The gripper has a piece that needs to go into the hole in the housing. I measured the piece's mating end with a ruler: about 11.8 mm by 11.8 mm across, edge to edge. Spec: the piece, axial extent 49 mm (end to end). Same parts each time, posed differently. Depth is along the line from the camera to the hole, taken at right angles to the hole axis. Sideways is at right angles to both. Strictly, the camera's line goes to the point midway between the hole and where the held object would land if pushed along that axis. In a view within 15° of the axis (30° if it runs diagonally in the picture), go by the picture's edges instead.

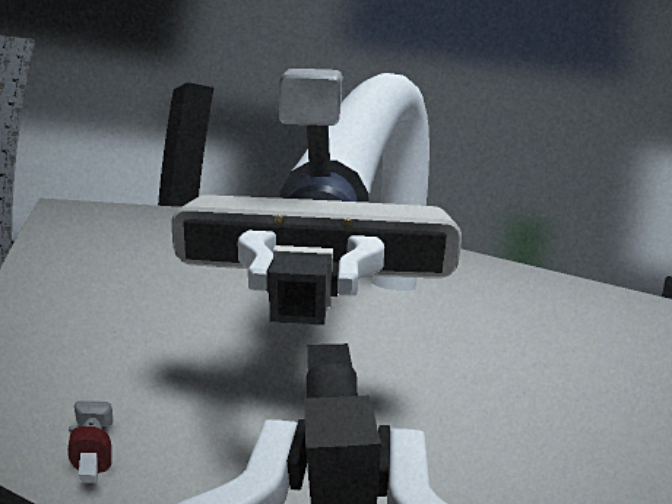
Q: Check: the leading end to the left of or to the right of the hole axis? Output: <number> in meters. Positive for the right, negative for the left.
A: 0.0130
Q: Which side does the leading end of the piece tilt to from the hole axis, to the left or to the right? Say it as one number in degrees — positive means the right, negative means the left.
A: -6
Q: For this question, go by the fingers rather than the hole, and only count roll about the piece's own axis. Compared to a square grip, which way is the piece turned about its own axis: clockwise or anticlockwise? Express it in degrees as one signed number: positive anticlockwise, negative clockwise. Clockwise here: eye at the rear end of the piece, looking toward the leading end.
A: 0
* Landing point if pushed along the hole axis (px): (331, 316)

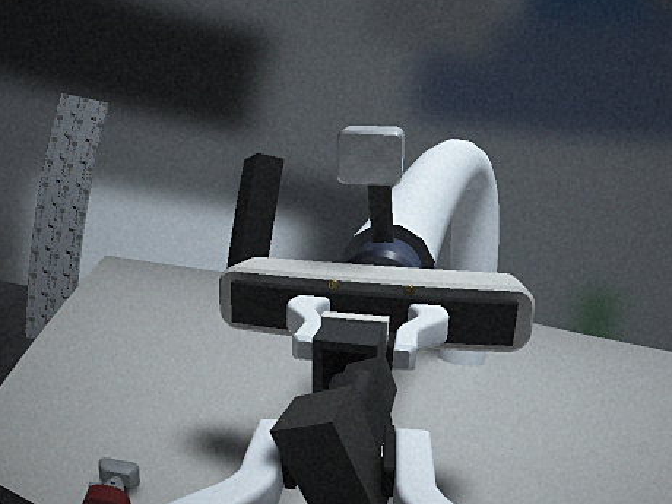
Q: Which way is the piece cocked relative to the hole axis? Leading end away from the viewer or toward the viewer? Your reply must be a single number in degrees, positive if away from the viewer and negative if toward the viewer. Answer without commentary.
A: -2
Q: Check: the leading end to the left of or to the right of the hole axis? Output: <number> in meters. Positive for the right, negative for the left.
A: 0.0088
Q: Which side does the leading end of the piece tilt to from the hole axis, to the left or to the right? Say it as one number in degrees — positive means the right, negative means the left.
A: 3
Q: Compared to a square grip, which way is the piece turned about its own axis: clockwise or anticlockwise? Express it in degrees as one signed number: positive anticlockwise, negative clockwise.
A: 22
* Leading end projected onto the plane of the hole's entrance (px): (373, 373)

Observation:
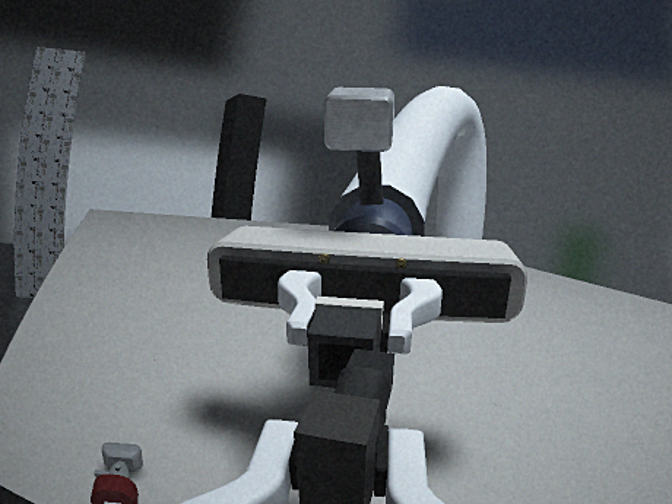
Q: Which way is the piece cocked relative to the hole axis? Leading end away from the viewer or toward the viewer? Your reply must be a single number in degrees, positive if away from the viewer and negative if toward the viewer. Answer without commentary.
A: 1
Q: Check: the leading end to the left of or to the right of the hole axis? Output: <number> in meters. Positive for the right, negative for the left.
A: 0.0102
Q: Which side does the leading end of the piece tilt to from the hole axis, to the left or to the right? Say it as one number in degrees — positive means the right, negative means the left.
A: 6
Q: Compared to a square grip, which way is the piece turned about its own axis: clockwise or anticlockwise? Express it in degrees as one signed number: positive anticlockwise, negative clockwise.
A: 0
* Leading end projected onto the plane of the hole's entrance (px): (374, 362)

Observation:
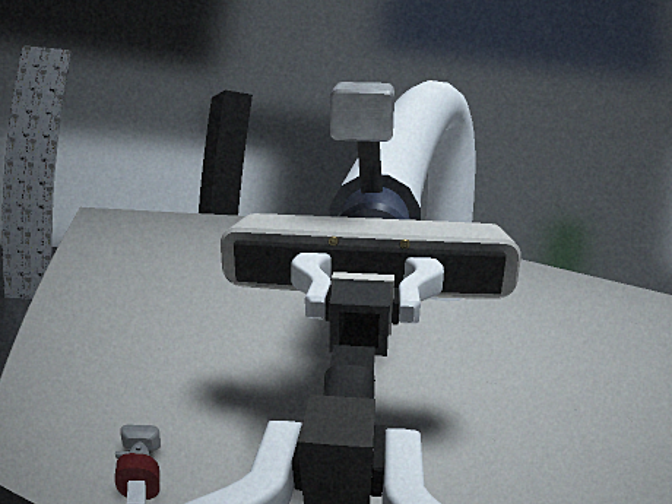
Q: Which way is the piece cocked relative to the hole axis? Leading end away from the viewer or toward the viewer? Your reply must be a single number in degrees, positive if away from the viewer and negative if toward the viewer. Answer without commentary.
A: 0
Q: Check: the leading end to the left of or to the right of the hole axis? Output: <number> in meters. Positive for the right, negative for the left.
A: 0.0000
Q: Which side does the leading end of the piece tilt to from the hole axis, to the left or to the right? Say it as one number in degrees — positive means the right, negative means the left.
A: 0
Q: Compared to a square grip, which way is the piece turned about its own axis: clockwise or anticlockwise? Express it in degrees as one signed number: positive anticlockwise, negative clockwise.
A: 0
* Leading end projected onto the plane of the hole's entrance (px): (358, 330)

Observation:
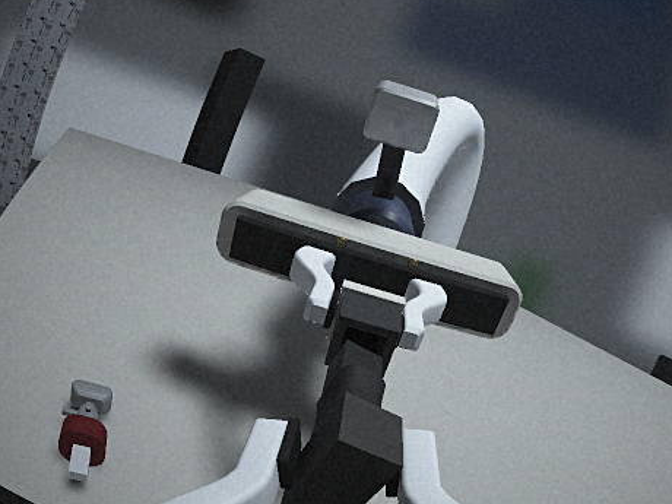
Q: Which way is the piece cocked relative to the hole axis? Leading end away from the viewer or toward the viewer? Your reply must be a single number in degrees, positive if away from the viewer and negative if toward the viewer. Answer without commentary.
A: 0
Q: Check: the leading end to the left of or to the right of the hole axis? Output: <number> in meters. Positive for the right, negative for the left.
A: -0.0016
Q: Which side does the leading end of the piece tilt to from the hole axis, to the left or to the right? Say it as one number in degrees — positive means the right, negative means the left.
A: 0
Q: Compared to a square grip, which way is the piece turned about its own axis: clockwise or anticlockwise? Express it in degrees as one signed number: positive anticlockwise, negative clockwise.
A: -28
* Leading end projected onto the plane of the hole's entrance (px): (357, 344)

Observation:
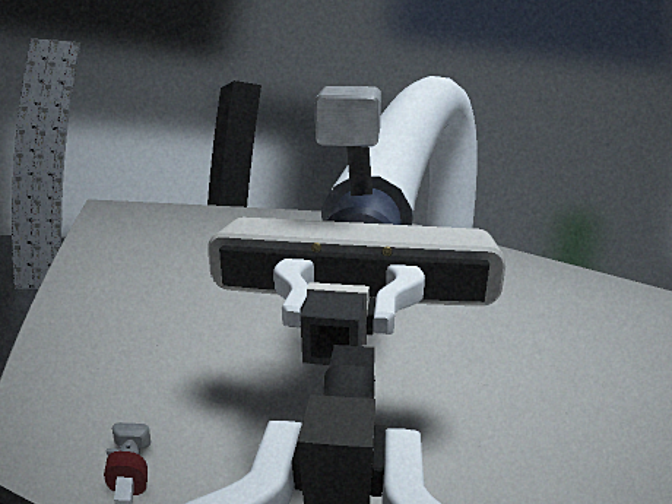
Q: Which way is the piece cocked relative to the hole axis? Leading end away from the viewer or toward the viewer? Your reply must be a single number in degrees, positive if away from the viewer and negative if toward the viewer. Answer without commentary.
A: 2
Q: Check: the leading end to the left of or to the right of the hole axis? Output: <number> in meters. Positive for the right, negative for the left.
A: 0.0091
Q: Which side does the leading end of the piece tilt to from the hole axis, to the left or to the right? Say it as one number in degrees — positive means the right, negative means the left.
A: -1
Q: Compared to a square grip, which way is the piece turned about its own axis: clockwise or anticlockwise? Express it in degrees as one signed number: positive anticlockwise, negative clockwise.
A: 0
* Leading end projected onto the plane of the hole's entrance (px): (360, 330)

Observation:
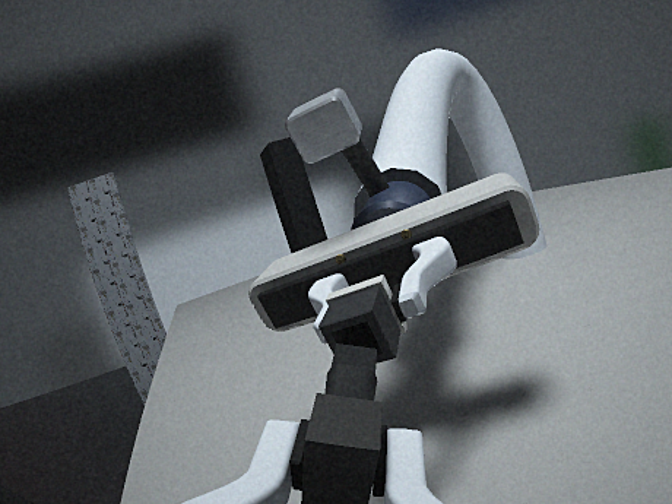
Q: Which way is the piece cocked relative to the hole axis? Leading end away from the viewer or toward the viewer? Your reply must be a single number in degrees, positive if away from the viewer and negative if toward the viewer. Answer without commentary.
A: 4
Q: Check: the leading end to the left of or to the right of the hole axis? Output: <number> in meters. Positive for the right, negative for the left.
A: 0.0010
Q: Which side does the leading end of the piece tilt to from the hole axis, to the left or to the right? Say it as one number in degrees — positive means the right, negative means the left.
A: -5
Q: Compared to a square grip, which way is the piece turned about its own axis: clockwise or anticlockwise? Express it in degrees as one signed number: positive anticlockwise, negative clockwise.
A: -6
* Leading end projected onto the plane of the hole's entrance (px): (363, 333)

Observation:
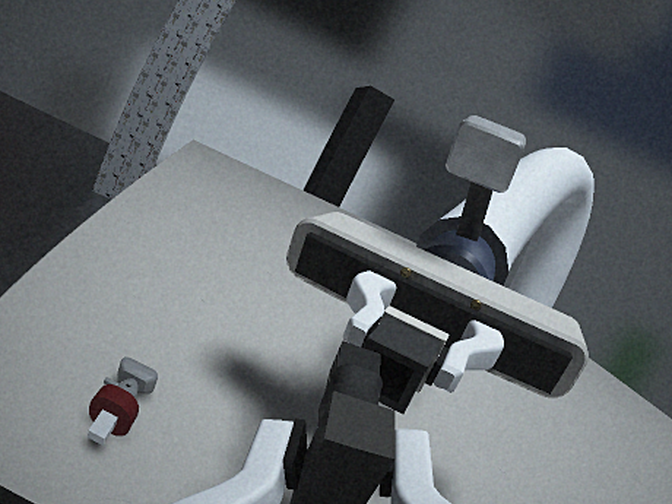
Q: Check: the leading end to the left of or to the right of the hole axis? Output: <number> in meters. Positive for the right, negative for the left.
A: -0.0102
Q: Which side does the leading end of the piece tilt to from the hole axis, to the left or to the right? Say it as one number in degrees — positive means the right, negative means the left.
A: -18
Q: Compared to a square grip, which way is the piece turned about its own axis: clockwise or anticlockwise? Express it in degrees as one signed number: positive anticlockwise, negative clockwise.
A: -19
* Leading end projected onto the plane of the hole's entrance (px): (360, 356)
